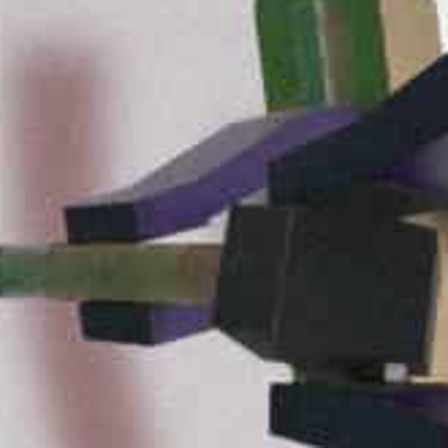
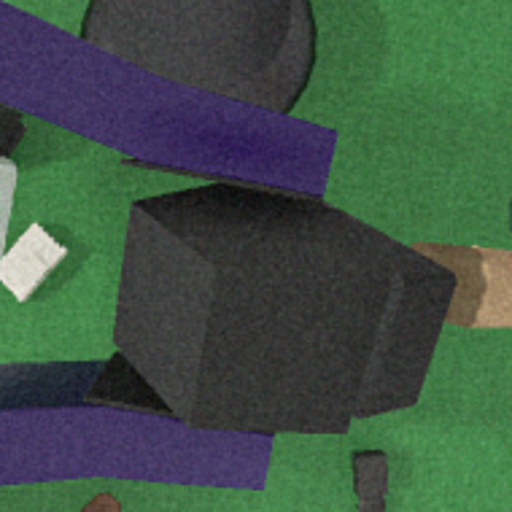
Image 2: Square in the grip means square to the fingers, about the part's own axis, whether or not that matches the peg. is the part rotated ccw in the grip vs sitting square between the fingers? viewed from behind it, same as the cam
no

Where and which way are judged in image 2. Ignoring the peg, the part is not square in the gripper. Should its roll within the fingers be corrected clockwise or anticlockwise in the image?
Anticlockwise

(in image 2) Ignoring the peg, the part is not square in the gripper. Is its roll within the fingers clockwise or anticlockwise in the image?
Clockwise

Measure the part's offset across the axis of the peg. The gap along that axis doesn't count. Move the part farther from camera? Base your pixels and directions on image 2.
No

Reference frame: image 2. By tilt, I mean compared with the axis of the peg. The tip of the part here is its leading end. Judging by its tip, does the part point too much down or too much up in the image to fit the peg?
up

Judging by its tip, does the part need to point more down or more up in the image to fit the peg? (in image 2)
down

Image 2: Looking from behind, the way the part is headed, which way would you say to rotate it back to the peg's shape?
Counterclockwise.

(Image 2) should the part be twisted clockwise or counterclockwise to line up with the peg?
counterclockwise

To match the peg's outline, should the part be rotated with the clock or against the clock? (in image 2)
against

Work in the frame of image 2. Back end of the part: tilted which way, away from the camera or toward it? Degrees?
Toward the camera, 16°

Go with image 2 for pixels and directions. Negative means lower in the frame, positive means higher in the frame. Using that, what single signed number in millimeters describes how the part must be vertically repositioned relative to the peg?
+2.2 mm

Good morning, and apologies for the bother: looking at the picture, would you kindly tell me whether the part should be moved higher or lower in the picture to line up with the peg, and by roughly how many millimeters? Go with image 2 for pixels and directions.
Higher, by 2.2 mm

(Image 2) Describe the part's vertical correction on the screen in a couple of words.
Move it up
